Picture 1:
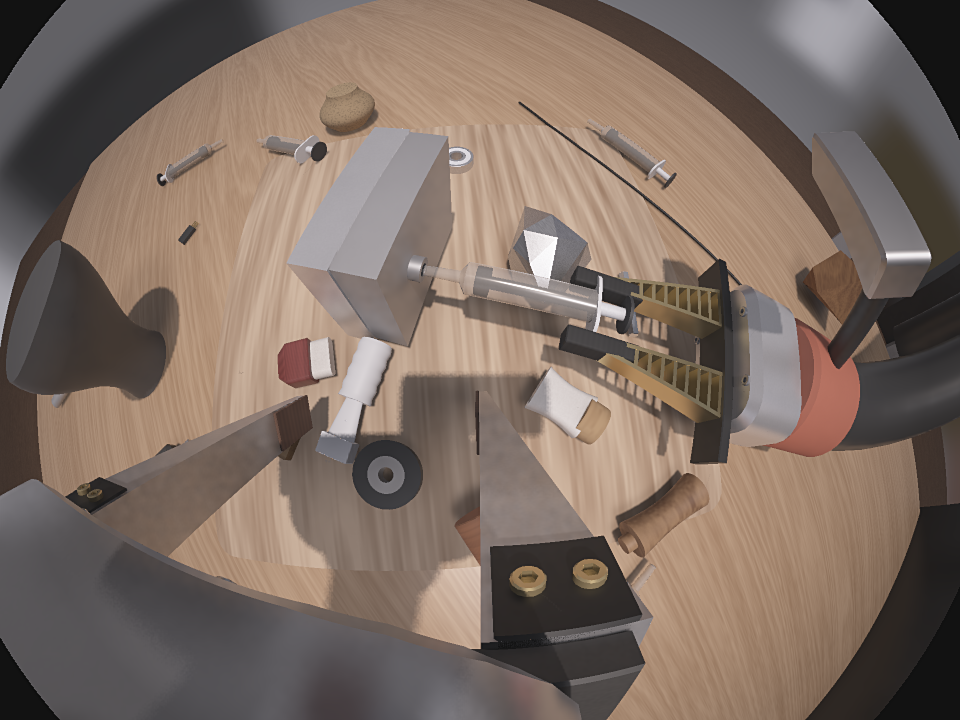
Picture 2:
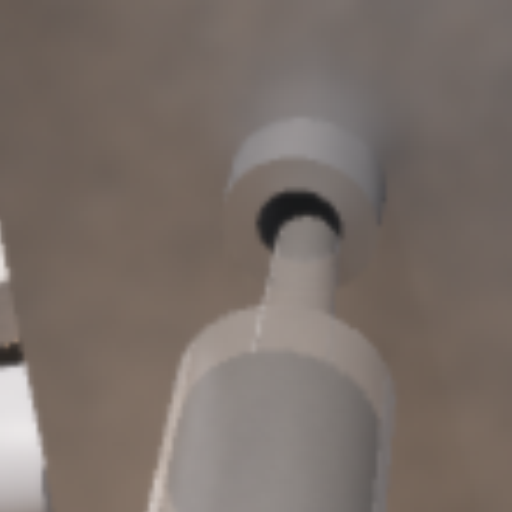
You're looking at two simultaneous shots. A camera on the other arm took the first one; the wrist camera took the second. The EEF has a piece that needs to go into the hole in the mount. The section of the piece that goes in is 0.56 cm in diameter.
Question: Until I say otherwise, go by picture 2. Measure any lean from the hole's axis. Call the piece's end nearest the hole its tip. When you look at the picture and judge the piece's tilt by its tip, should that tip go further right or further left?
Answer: The tip should go further right.
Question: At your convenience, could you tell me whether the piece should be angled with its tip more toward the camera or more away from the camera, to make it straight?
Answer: Toward
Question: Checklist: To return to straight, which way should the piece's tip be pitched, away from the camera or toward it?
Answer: The tip should be pitched 2° toward the camera.
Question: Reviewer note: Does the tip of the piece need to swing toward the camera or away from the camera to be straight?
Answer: The tip needs to swing 2° toward the camera.
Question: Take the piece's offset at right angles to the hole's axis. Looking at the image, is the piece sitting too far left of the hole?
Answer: No
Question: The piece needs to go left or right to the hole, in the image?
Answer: Left
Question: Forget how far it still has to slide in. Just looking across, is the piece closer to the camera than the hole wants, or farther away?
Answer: farther away
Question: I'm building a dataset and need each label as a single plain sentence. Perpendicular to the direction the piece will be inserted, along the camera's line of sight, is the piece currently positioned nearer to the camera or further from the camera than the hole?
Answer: It is positioned further from the camera.
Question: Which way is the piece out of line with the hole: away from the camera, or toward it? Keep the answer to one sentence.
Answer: It is out of line away from the camera.
